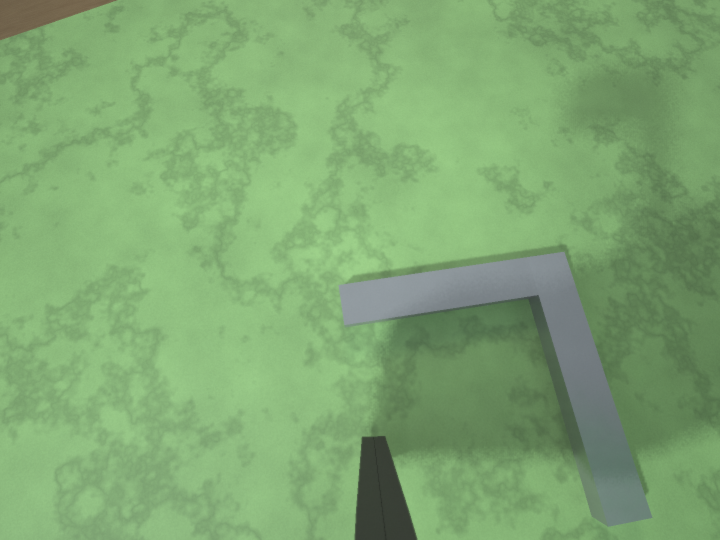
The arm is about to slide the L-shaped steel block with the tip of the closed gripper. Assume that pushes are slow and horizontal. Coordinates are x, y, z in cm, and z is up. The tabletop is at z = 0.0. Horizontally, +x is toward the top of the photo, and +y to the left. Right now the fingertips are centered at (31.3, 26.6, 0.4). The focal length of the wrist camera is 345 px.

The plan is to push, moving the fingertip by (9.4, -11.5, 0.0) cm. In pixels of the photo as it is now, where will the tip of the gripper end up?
(578, 262)

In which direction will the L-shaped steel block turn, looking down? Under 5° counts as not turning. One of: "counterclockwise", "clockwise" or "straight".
clockwise

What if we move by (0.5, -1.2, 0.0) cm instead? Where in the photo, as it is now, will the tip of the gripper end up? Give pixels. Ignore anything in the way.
(398, 438)

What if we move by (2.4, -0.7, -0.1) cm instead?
(387, 394)
